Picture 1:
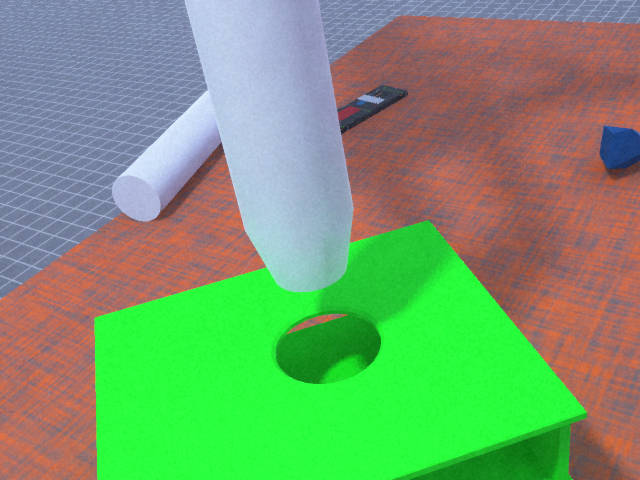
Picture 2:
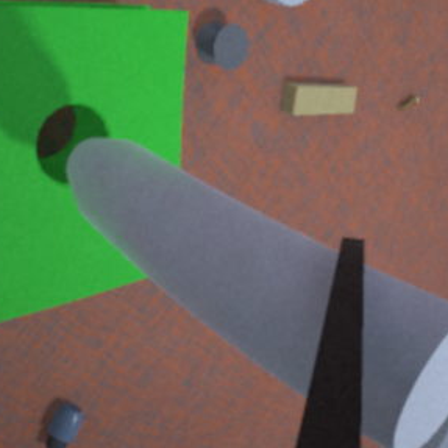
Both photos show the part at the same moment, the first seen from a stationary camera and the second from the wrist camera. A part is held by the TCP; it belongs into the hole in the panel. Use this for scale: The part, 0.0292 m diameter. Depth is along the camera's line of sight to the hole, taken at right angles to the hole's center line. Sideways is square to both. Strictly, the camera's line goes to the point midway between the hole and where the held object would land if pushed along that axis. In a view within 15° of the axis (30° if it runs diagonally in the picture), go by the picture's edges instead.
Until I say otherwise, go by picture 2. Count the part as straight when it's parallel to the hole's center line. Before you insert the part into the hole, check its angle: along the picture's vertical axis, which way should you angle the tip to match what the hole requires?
Down

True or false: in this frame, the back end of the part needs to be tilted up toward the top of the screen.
True

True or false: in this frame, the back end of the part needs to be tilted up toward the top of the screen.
True

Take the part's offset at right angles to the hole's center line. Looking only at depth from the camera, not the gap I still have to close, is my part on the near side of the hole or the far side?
It's on the near side.

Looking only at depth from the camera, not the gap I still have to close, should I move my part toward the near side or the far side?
Toward the far side.

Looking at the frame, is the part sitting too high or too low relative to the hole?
Too low

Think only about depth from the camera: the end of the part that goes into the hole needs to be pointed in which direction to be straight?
Toward the camera

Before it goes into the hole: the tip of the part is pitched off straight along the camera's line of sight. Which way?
Away from the lens
